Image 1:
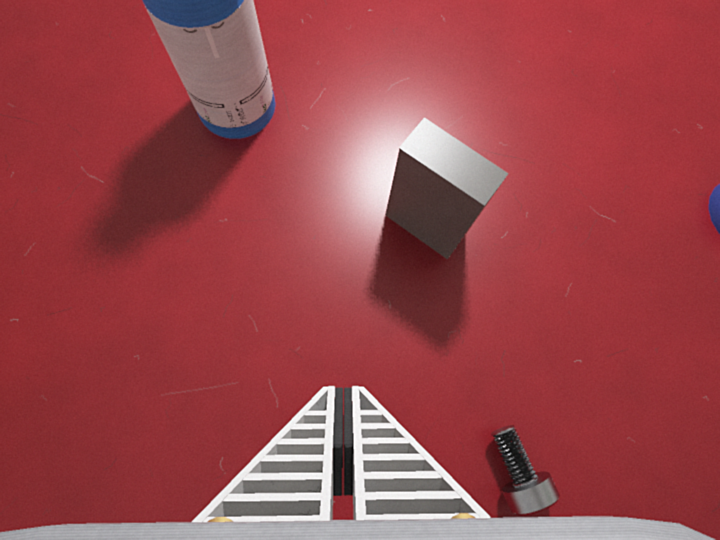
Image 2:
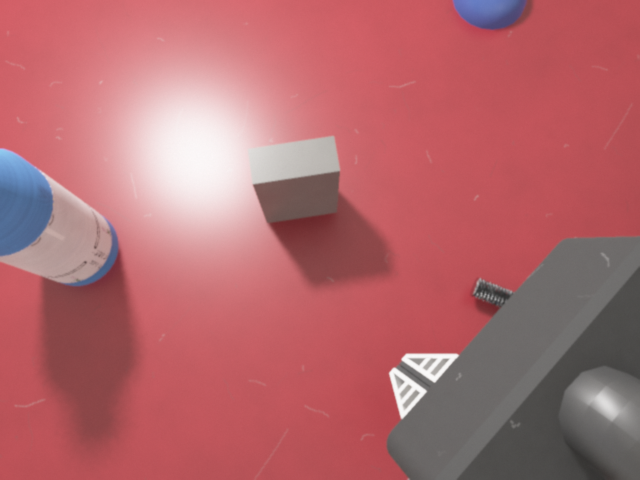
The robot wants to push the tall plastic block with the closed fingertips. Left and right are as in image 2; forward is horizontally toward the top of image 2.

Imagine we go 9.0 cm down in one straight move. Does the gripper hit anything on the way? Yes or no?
No
